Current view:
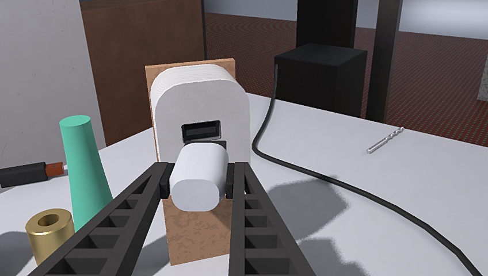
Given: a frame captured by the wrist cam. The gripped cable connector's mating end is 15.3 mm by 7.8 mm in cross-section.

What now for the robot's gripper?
Tilt the gripped cable connector's tail end 13° right and 10° away from the camera, pivoting on its leading end. Shift the gripped cable connector 1 mm right. Then guide it straight in.

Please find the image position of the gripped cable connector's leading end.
[206, 149]

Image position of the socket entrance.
[201, 131]

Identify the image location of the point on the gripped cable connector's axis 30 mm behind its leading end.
[197, 185]

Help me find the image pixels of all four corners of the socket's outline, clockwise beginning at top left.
[181, 125], [219, 120], [220, 138], [183, 143]

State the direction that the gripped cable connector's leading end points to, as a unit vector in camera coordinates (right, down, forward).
[0.00, -0.34, 0.94]

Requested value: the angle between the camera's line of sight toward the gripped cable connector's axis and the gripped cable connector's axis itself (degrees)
22°

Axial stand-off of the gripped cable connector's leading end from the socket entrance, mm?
16 mm

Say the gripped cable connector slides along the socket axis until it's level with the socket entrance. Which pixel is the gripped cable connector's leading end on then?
[199, 133]

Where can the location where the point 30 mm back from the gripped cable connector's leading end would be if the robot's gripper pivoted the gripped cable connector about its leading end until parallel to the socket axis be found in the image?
[224, 191]
